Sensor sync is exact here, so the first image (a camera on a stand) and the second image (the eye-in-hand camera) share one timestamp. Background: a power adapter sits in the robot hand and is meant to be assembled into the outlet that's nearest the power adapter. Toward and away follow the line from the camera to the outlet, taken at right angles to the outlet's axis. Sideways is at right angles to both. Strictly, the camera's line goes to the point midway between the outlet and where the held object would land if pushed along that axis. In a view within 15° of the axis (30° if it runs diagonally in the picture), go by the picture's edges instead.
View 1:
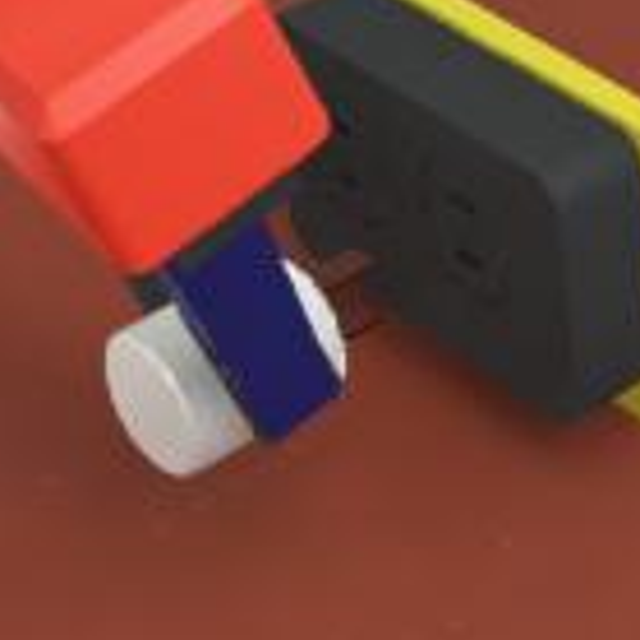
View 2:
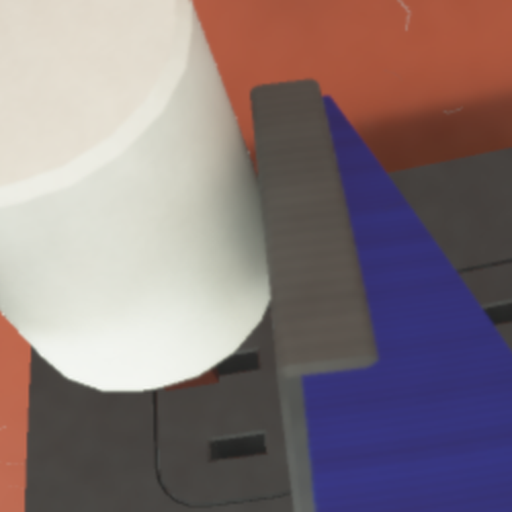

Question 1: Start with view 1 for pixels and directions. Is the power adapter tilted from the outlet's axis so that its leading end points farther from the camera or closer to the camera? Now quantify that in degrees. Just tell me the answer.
farther, 1 degree
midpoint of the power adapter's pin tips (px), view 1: (369, 284)
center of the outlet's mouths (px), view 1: (463, 232)
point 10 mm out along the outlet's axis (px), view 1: (422, 255)
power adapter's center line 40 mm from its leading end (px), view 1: (193, 383)
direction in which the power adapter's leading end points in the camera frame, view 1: [0.67, -0.38, 0.64]
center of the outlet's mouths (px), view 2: (234, 403)
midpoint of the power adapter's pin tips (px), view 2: (190, 333)
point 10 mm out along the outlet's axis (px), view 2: (216, 375)
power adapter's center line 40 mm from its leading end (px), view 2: (61, 125)
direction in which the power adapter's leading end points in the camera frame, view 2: [0.27, 0.60, 0.75]
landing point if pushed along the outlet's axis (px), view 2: (233, 404)
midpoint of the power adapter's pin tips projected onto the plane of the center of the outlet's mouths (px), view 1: (464, 232)
